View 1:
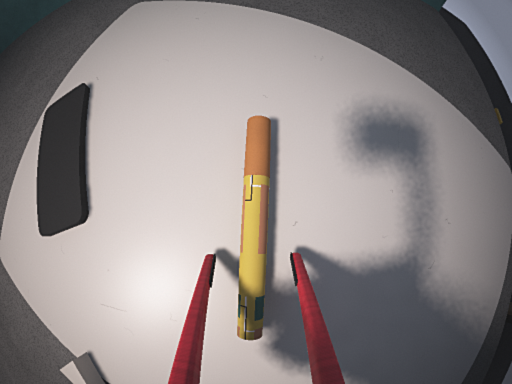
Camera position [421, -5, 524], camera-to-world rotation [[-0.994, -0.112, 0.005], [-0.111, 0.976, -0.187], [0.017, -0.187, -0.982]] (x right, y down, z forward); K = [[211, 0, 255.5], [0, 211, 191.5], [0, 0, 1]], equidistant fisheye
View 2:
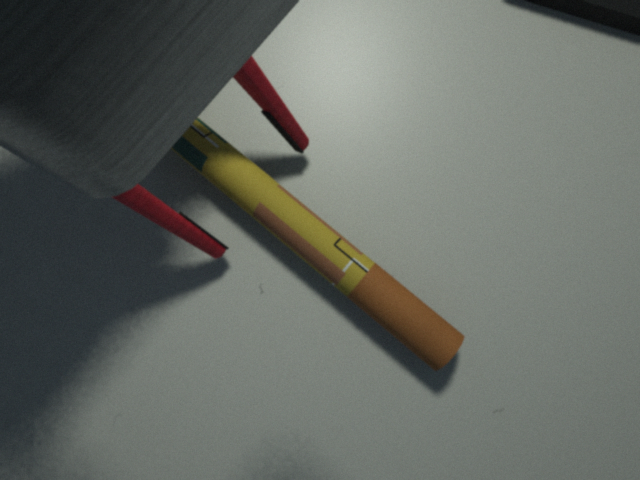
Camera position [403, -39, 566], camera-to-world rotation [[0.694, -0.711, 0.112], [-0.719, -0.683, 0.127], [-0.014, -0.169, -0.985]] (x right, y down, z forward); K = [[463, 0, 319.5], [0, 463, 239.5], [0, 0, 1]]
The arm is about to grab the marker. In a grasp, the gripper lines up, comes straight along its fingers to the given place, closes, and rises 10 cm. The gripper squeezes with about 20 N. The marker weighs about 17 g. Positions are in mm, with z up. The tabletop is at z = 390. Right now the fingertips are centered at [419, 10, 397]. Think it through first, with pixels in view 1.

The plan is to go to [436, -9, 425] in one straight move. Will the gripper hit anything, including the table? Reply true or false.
Path of the gripper's tip: [252, 256] to [222, 220]
Height above the table: 7 mm to 35 mm
Nothing is in the way.
Answer: false
